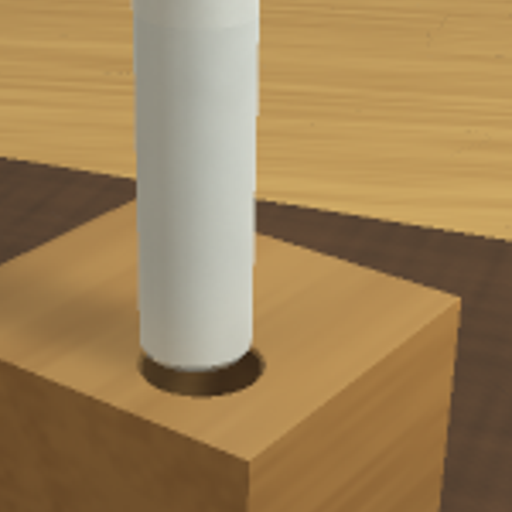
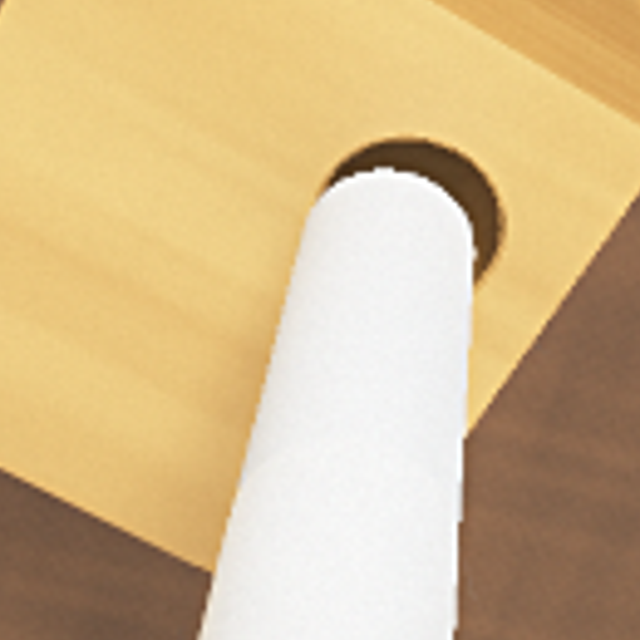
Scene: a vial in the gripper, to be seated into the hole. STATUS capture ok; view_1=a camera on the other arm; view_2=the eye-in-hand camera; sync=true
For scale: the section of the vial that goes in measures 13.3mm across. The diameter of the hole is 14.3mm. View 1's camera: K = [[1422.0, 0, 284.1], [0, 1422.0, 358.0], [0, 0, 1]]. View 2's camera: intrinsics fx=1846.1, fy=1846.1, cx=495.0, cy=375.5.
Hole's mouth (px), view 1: (201, 363)
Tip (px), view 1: (195, 346)
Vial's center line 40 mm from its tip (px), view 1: (196, 14)
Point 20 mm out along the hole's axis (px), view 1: (202, 208)
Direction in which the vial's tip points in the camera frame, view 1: [-0.03, 0.87, 0.49]
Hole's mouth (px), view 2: (408, 227)
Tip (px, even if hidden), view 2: (388, 245)
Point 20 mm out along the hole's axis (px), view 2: (392, 348)
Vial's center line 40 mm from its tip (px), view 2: (344, 533)
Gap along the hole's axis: 1.5 mm
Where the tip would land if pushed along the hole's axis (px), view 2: (389, 237)
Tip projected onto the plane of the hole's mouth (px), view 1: (195, 357)
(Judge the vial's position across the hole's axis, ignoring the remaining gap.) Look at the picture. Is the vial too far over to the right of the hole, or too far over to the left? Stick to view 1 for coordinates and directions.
left
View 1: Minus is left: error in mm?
-0.7 mm
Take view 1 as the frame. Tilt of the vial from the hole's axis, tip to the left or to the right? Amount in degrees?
0 degrees
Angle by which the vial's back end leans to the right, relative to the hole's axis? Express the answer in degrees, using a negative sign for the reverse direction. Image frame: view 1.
0
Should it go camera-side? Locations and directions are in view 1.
Yes.
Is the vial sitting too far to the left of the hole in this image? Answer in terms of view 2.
Yes
